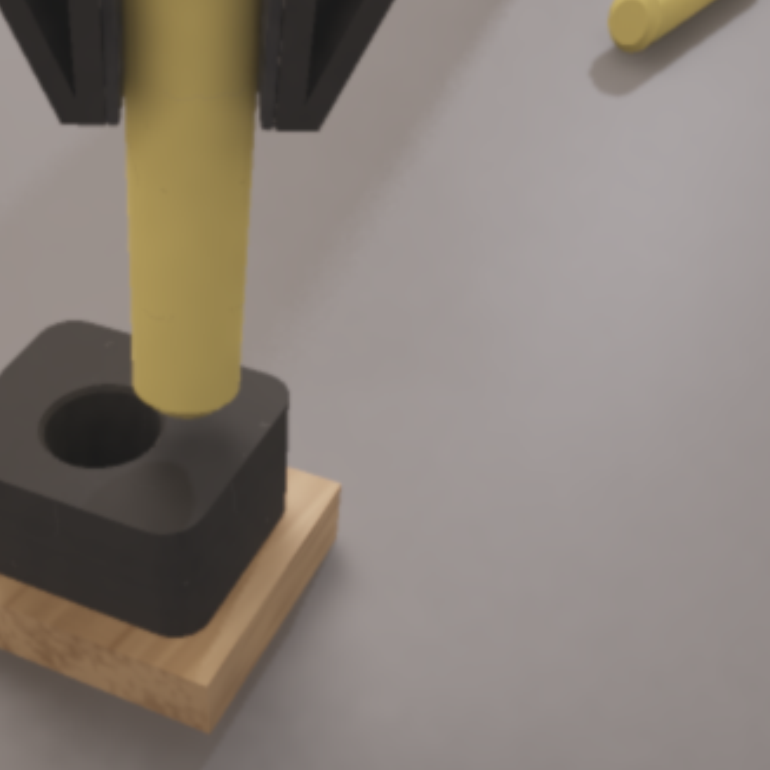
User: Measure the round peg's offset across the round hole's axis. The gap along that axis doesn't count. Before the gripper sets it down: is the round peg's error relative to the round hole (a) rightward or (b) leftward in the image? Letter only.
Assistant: a

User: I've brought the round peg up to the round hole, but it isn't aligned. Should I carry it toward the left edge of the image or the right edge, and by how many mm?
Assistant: The left edge, 9.8 mm

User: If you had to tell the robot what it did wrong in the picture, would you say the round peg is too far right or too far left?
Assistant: I'd say it's too far right.

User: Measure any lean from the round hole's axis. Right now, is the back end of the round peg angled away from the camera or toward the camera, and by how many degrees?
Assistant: Away from the camera, 4 degrees

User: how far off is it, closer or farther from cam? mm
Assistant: closer, 3.2 mm

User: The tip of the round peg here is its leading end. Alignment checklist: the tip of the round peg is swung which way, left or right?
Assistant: left

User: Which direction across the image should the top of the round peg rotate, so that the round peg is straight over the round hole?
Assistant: Left

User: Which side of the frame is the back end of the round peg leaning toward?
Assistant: Right
